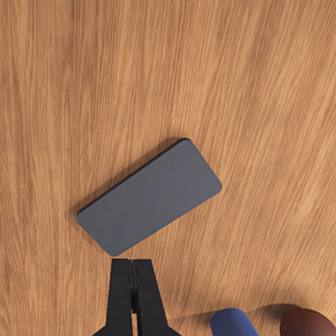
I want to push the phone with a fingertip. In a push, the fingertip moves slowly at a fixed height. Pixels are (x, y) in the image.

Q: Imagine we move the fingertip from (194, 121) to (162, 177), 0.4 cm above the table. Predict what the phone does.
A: It slides along with almost no turn.
